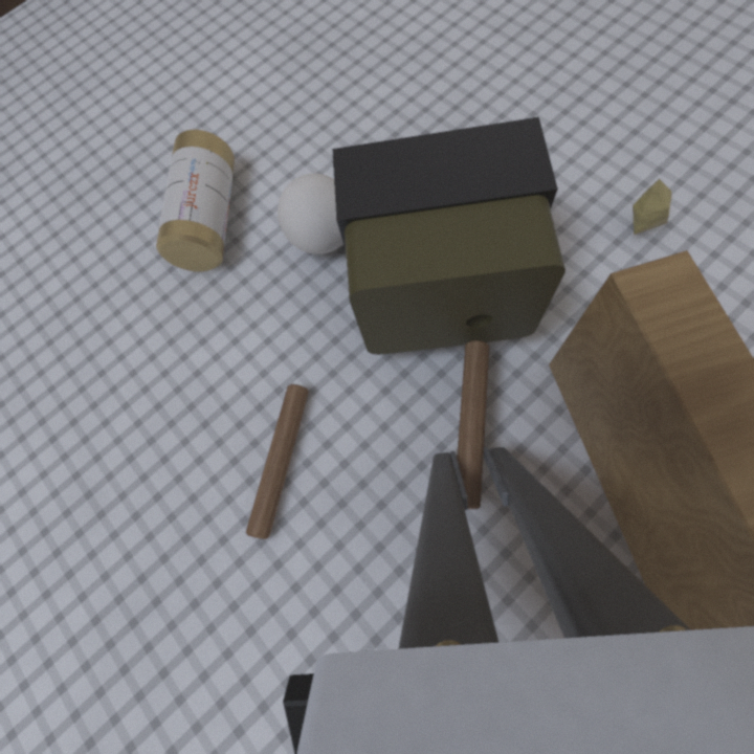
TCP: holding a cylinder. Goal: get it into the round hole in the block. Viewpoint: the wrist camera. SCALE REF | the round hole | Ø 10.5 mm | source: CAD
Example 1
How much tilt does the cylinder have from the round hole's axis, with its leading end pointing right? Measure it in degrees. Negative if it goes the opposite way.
11.8
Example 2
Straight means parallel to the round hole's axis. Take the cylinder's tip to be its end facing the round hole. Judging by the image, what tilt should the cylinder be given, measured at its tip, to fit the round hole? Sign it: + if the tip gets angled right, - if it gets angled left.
-11.8°
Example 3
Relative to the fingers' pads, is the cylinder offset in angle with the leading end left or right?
Right
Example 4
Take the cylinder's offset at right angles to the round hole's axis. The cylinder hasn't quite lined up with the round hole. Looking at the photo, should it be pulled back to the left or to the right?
It should be pulled back to the right.
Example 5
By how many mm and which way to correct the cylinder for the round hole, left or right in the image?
2.2 mm right
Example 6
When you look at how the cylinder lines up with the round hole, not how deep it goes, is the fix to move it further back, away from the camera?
No
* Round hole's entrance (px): [479, 321]
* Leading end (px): [477, 344]
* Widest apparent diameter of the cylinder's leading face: 20 px
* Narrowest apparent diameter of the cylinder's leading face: 8 px
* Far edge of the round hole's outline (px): [480, 326]
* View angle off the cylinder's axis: 66.1°
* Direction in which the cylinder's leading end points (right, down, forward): [0.13, -0.94, 0.31]
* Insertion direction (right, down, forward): [-0.08, -0.94, 0.33]
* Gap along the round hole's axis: 2.6 mm
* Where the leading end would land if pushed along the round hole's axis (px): [476, 338]
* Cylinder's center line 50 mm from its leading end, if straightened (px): [497, 464]
